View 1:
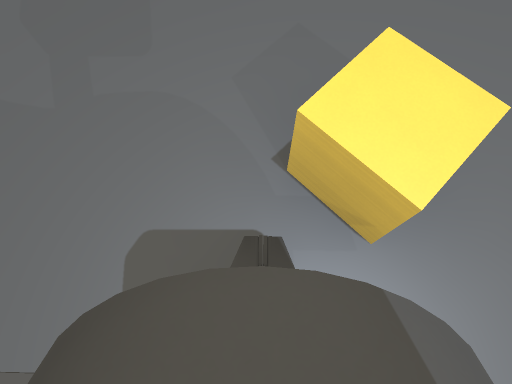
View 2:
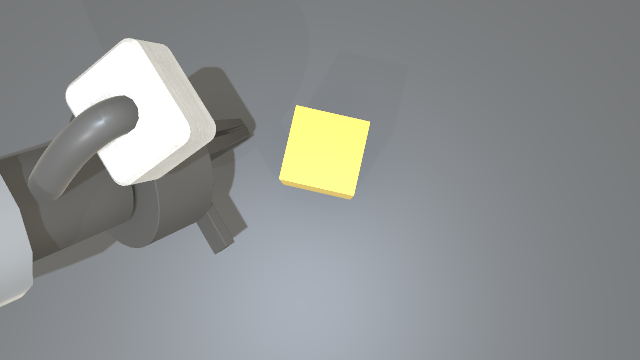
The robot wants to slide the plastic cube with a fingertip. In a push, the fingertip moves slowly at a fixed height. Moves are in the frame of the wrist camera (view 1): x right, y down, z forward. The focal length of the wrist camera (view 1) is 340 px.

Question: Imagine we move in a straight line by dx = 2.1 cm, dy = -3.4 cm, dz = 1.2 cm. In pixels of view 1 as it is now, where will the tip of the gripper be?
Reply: (320, 139)

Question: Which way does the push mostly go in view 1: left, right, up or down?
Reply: up

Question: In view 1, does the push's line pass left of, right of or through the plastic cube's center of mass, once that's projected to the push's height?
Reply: Left of it

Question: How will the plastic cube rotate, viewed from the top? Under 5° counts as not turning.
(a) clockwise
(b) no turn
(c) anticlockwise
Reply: a
